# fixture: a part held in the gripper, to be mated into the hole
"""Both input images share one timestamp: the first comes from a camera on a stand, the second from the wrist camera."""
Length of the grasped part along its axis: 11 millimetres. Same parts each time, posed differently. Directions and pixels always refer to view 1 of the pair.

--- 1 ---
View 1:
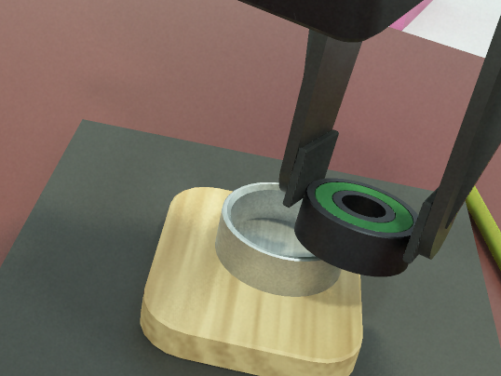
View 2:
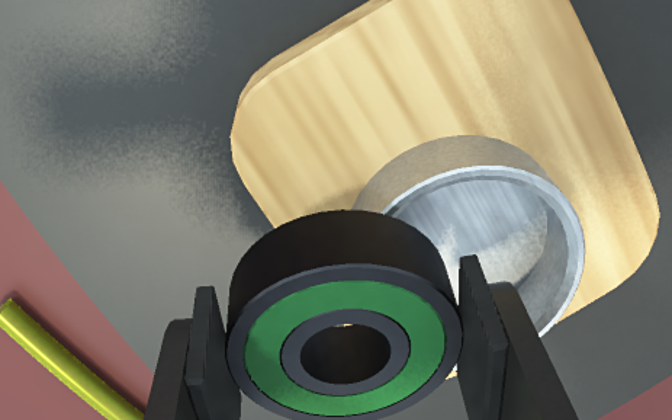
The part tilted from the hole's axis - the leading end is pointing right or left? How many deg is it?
2.3° left

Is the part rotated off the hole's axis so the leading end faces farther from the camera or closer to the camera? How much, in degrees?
8.3° closer

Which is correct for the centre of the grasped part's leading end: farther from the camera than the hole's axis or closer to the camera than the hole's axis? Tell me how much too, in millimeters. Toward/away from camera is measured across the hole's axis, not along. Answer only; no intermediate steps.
7.1 mm closer
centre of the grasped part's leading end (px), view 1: (351, 243)
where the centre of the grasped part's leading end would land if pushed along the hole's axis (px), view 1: (348, 252)
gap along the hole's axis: 2.8 mm

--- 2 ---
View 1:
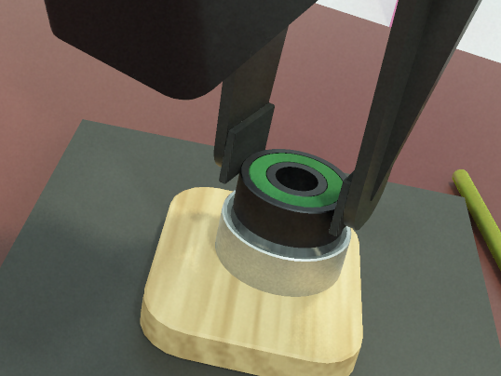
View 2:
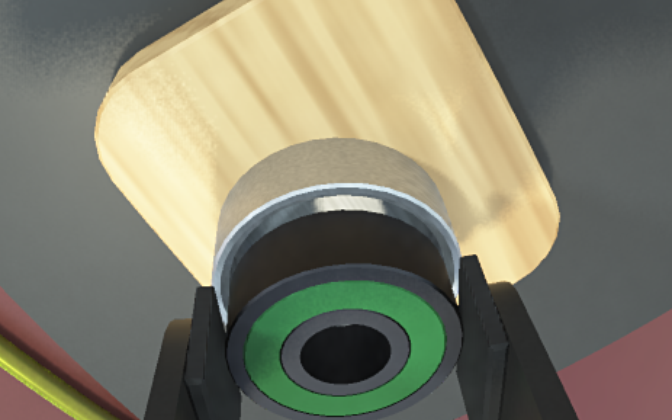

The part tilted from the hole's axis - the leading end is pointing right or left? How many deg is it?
0.0°

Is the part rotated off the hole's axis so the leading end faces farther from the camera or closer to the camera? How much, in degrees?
0.0°

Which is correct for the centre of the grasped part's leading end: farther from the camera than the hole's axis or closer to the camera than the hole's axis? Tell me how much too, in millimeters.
0.0 mm
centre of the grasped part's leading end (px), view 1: (288, 212)
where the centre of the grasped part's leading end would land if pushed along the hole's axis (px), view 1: (286, 218)
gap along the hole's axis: 1.7 mm

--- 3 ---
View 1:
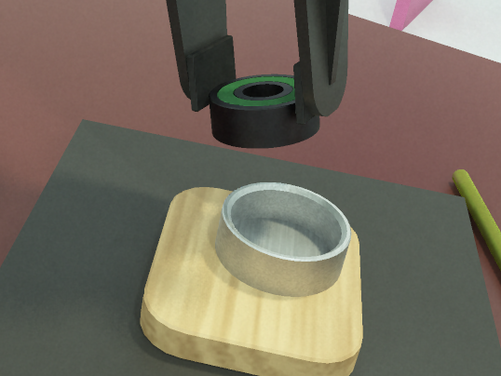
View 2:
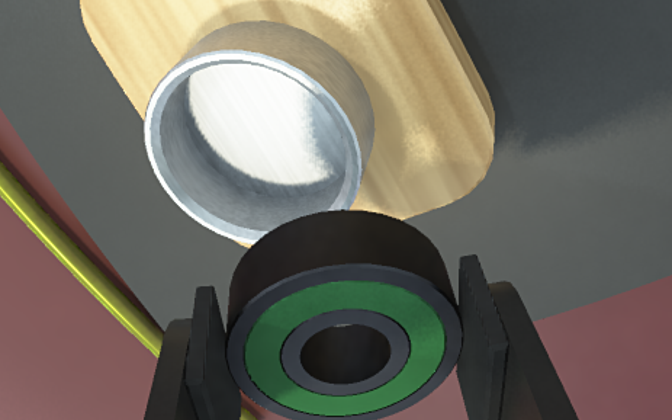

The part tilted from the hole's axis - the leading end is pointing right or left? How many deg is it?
15.4° right

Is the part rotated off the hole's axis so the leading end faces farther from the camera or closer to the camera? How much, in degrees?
6.3° closer

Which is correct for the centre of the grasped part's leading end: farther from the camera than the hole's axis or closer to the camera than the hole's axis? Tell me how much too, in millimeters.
17.1 mm farther
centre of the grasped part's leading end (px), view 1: (265, 128)
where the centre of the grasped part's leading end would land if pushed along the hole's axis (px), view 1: (255, 175)
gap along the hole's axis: 15.5 mm

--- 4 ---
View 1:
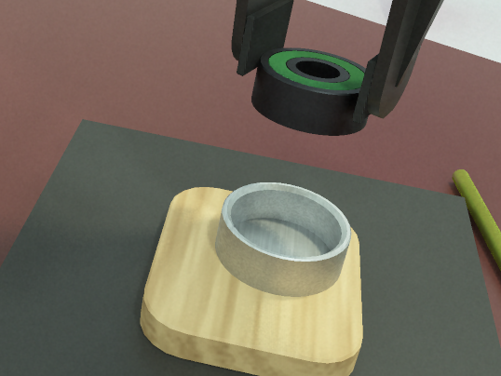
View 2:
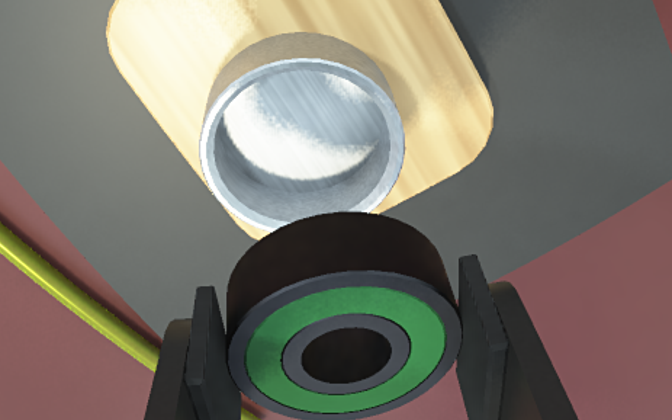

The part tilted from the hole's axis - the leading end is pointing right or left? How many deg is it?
0.6° right

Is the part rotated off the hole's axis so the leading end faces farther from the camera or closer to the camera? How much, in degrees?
4.2° closer

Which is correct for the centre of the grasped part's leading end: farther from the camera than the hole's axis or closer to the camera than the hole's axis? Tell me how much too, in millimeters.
5.6 mm farther
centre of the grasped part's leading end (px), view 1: (308, 109)
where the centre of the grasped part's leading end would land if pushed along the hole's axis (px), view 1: (284, 205)
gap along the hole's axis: 29.7 mm

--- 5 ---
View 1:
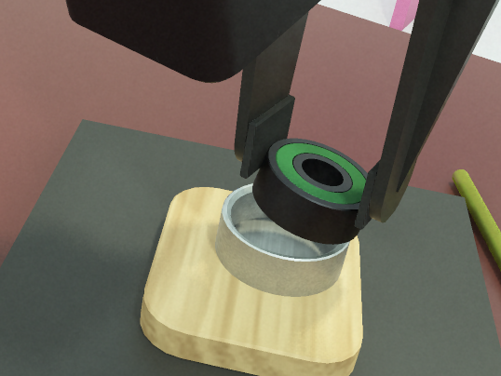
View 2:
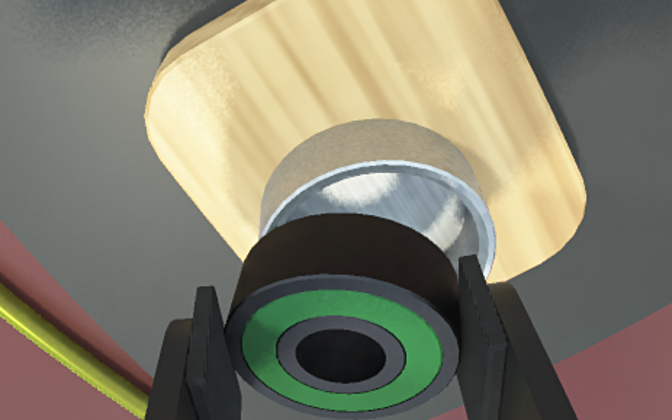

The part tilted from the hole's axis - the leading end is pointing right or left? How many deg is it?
9.6° left

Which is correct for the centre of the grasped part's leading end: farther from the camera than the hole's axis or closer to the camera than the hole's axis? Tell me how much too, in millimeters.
2.5 mm closer
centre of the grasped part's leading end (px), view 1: (306, 205)
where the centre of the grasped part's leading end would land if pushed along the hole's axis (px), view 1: (300, 227)
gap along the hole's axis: 7.0 mm

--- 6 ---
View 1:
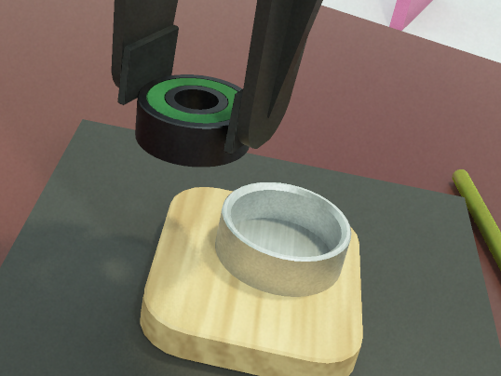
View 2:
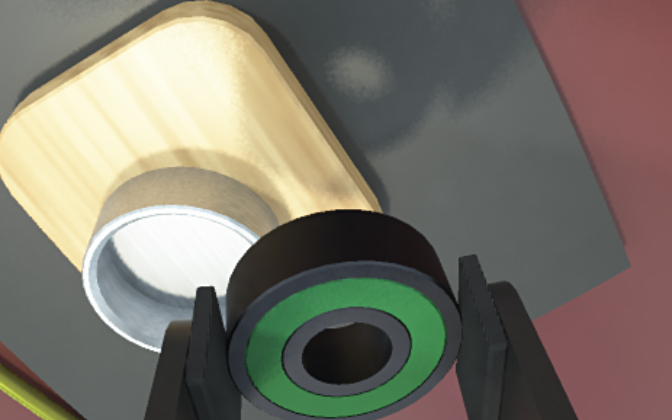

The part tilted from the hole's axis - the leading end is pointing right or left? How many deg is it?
3.6° right

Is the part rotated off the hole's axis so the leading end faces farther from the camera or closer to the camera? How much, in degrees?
0.7° closer
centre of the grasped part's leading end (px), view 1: (192, 137)
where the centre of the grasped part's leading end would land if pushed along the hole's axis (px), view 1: (182, 197)
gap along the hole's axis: 18.5 mm
